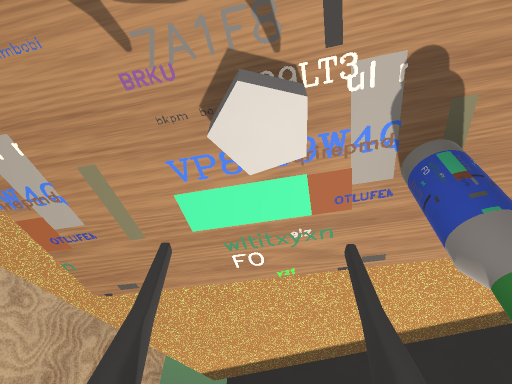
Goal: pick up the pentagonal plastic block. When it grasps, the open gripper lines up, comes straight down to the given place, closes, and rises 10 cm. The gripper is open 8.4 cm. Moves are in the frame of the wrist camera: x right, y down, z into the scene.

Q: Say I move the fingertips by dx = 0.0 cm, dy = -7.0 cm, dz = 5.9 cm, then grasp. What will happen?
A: It's held firmly, and lifts cleanly.
